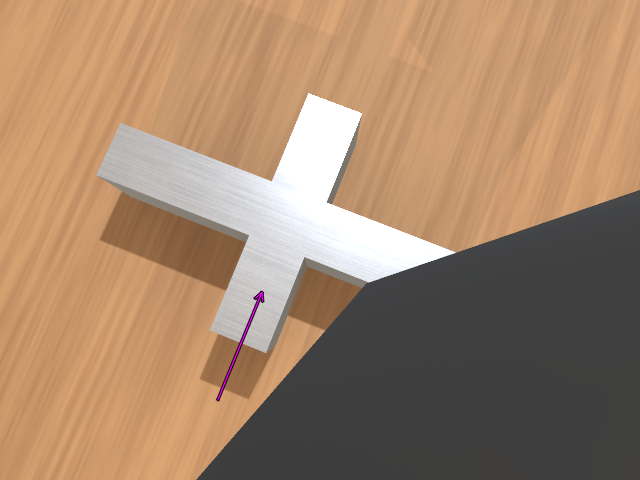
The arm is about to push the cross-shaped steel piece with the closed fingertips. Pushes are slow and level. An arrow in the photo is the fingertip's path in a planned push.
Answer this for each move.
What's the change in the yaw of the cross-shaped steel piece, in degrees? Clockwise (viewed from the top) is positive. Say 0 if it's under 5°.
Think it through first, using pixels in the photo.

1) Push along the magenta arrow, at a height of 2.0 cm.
Center of mass: (290, 227)
Path: (217, 399) to (261, 292)
The line of the push goes through the center of mass.
That leaves almost no lever to turn it.
Answer: 0
